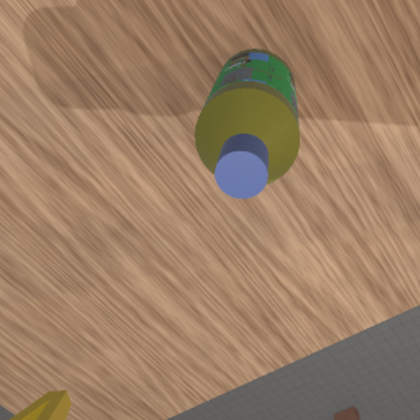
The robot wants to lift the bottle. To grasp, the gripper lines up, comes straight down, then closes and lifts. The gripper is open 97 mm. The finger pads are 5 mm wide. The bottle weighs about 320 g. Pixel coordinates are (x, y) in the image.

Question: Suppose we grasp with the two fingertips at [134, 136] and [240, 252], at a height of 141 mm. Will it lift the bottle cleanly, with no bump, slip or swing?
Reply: No
